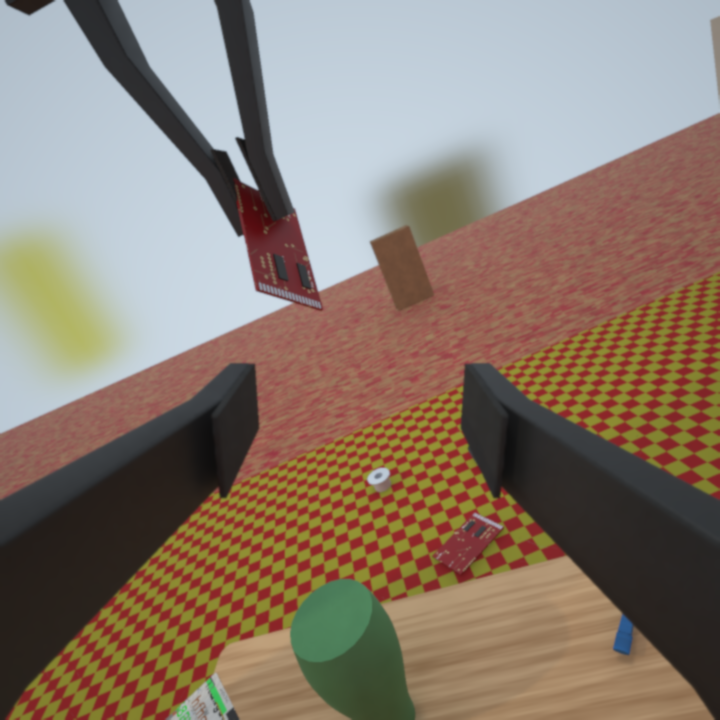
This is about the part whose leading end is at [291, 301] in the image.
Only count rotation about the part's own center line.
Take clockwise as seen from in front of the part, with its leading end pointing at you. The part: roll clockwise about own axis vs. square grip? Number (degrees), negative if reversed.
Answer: -26
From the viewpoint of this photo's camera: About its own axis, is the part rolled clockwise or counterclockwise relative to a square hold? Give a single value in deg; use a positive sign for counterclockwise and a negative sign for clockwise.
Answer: 26
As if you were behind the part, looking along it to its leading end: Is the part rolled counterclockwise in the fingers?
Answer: No
